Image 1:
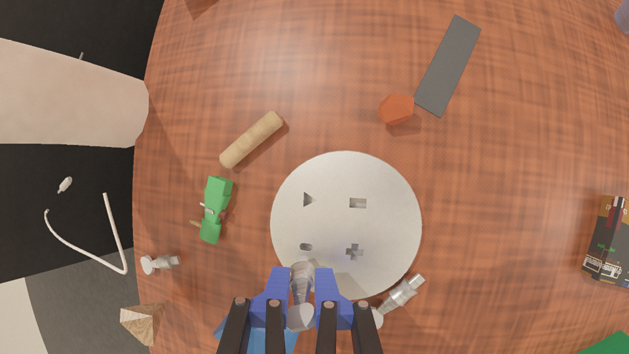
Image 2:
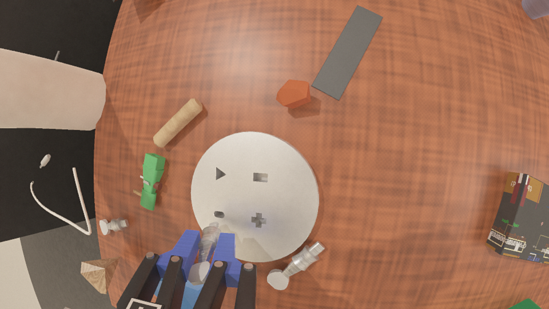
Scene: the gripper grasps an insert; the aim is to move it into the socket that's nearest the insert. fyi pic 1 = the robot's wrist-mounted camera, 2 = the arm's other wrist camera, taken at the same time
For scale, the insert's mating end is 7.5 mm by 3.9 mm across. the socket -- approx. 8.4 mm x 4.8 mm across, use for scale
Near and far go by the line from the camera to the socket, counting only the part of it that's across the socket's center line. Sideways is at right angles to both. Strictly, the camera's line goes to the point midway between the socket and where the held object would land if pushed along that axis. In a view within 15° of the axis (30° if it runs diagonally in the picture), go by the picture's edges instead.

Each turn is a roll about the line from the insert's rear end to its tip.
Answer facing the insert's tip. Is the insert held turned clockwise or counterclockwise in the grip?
Clockwise
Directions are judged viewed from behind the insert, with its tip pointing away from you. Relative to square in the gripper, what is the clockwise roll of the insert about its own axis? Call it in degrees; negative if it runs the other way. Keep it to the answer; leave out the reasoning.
-26
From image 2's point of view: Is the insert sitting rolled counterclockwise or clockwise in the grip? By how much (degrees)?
26° counterclockwise
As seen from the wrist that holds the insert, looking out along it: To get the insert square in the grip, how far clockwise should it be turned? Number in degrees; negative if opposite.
26
